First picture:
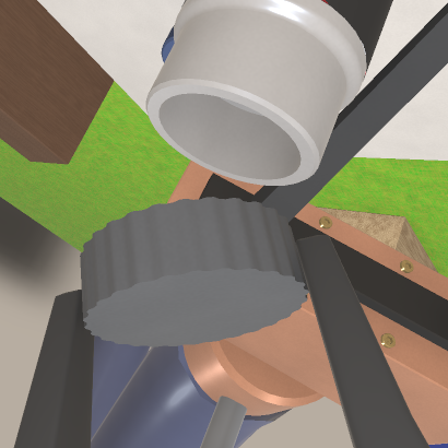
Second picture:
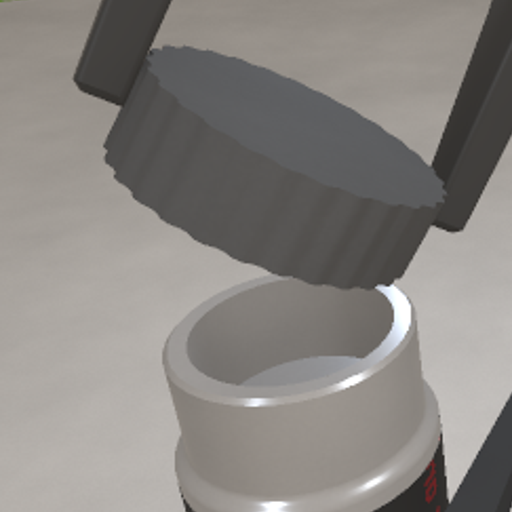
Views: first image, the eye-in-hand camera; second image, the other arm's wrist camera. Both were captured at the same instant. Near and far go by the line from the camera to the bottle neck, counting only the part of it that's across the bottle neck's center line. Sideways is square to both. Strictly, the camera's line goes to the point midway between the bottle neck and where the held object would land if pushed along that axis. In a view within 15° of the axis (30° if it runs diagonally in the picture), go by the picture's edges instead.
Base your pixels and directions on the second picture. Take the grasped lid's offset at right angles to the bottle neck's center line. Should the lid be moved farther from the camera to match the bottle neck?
Yes
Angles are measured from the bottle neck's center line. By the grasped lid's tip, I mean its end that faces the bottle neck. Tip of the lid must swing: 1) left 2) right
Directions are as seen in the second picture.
2
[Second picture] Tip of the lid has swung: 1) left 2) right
1
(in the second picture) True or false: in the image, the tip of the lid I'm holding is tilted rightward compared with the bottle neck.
False
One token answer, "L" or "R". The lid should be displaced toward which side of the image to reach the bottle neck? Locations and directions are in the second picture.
R
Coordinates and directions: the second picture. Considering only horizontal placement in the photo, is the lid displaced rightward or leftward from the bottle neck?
It's displaced leftward.
